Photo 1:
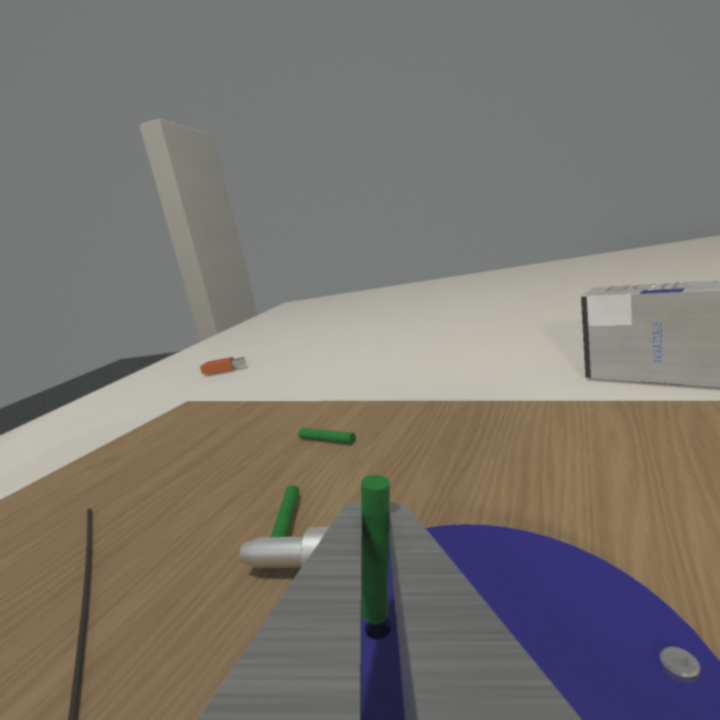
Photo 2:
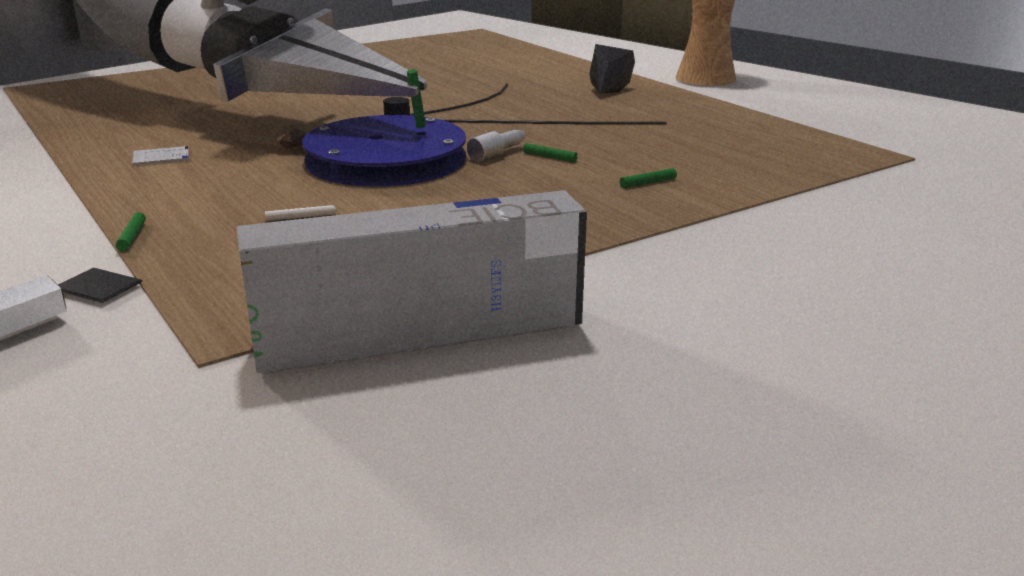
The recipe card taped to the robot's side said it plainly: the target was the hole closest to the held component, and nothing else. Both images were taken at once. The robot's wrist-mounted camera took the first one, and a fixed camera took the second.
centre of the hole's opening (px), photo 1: (378, 627)
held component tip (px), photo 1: (374, 612)
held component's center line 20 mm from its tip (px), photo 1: (375, 541)
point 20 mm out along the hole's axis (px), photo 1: (363, 558)
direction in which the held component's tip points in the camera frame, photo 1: [0.01, 0.96, 0.27]
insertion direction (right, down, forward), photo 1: [0.18, 0.95, 0.25]
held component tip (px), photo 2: (420, 126)
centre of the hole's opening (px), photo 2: (421, 133)
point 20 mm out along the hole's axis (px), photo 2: (419, 101)
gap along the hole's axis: 4.6 mm
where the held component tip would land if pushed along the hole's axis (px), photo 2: (421, 133)
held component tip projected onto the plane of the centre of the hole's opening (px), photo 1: (378, 627)
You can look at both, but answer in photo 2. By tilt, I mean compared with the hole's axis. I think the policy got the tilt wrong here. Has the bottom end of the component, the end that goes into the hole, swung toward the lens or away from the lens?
away
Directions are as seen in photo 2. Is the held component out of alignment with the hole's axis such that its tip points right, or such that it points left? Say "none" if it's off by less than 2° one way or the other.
right
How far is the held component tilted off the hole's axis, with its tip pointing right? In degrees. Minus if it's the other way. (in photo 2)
6.5
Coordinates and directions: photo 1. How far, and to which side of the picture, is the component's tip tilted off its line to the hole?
9.9° to the left
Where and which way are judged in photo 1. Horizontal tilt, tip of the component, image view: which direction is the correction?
Right
